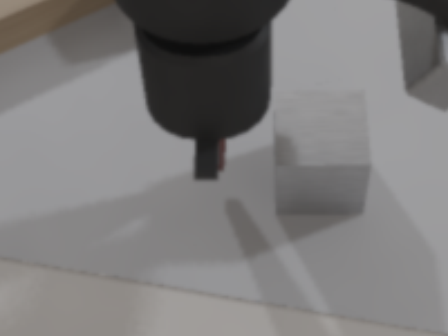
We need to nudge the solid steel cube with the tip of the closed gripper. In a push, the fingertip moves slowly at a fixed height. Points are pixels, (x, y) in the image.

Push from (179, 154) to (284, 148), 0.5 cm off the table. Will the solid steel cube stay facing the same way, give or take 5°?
No

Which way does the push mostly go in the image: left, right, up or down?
right
